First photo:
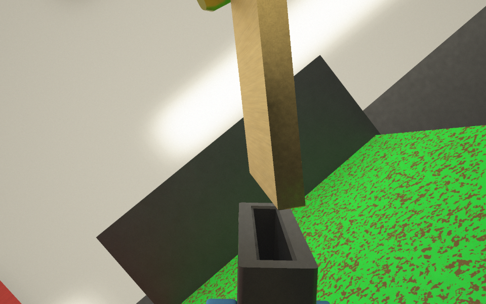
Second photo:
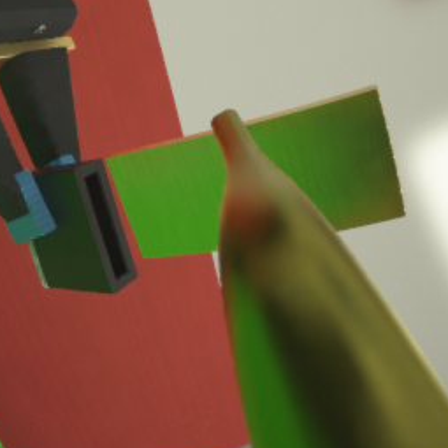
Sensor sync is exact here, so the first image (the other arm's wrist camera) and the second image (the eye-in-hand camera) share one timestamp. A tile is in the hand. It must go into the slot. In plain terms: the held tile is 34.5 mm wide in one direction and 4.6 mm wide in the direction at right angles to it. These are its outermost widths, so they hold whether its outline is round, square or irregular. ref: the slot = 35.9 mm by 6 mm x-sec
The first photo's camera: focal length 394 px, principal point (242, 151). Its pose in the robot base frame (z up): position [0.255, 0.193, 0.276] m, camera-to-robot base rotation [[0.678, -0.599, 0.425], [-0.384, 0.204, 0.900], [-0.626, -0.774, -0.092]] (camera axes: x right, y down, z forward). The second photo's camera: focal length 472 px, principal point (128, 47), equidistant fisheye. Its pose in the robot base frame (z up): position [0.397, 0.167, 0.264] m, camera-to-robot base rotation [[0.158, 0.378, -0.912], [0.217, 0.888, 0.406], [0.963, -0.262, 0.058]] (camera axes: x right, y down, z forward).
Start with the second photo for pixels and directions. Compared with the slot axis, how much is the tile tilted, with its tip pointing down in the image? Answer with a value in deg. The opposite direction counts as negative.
3
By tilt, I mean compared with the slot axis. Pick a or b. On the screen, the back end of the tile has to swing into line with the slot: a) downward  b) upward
a
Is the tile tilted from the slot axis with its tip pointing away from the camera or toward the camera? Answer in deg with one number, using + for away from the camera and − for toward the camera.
-7
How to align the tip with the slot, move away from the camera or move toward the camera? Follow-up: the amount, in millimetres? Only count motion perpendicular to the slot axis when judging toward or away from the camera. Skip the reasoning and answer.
2 mm away
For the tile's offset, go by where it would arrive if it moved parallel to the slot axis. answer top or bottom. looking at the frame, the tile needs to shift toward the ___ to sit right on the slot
bottom
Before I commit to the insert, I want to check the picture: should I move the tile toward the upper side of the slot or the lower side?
Move it toward the lower side in the picture.
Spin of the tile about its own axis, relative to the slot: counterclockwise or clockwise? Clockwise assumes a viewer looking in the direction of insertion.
counterclockwise
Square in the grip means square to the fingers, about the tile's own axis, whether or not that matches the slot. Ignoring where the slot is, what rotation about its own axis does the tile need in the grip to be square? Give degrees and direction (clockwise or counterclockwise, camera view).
17° counterclockwise
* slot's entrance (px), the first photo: (269, 227)
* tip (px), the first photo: (271, 186)
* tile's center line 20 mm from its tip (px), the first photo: (261, 89)
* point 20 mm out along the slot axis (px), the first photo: (272, 139)
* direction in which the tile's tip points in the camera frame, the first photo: [0.11, 0.98, 0.13]
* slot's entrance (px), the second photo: (107, 226)
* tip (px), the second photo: (127, 207)
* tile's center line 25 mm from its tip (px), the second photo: (202, 195)
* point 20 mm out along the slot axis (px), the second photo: (157, 224)
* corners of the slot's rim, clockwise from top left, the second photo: (85, 177), (97, 171), (128, 271), (117, 280)
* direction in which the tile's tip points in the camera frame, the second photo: [-0.82, 0.30, 0.48]
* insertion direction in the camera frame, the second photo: [-0.75, 0.28, 0.59]
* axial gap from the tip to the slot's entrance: 11 mm
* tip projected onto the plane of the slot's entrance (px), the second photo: (102, 209)
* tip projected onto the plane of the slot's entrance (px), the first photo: (270, 236)
